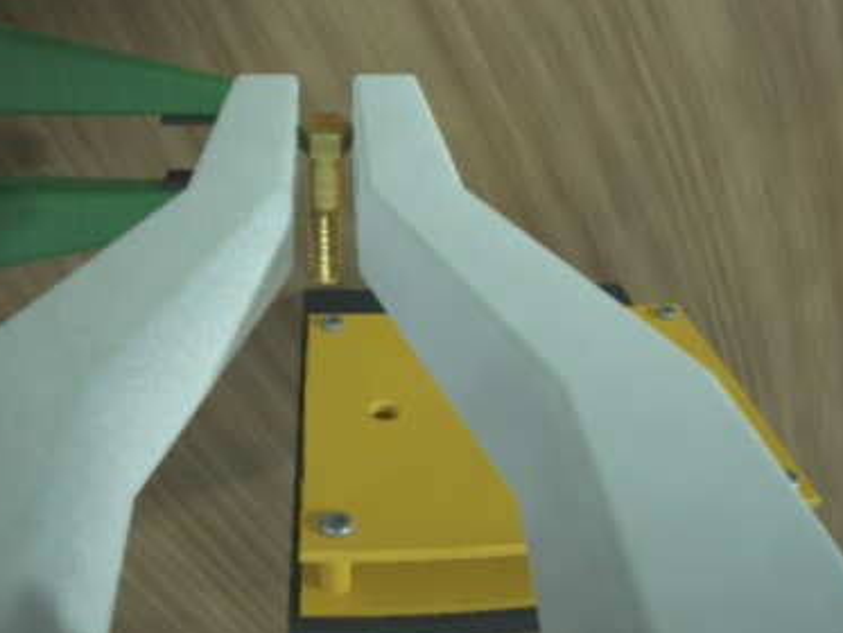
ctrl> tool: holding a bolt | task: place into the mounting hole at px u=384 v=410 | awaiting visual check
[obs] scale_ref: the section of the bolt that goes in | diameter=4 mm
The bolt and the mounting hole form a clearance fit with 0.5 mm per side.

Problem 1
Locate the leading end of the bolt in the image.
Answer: [325, 276]
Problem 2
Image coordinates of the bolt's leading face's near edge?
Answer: [324, 285]
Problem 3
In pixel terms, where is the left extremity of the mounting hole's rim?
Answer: [371, 410]
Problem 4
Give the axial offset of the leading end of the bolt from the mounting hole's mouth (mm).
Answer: 39.3 mm
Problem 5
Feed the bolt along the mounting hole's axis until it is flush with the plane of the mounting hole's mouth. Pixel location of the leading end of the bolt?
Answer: [323, 481]
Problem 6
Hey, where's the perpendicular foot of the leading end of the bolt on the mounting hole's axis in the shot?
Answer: [395, 219]
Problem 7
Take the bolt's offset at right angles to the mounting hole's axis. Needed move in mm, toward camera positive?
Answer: -19.9 mm
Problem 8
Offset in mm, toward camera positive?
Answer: 19.9 mm
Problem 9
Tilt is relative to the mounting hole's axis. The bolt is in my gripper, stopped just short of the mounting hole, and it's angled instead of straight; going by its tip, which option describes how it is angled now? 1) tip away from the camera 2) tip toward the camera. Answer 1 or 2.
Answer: 1
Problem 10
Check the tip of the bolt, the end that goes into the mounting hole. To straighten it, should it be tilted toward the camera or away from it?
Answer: Toward the camera
